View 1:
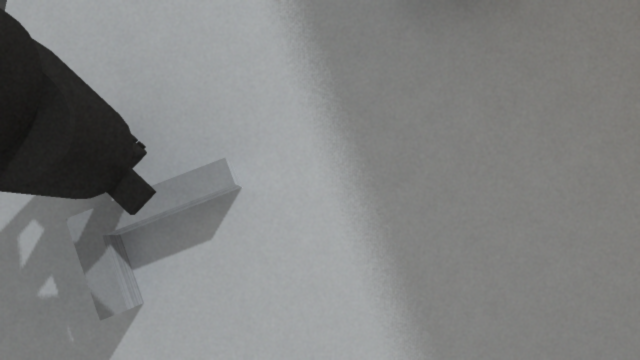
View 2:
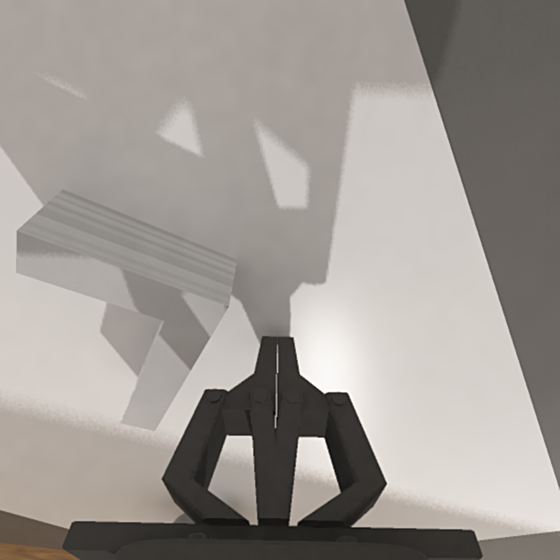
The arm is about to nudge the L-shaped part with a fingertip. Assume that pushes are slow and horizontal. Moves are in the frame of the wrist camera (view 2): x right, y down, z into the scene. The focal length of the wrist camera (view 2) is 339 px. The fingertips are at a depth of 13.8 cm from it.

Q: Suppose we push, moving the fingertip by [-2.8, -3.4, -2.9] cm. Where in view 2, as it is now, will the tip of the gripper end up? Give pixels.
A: [188, 263]

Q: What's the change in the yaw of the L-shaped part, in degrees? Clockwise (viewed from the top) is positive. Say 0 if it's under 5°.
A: -25

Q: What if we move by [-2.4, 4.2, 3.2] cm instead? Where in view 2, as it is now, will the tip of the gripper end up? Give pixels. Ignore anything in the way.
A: [230, 421]

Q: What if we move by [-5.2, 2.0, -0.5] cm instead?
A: [145, 403]

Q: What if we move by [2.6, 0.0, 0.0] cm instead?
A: [341, 351]
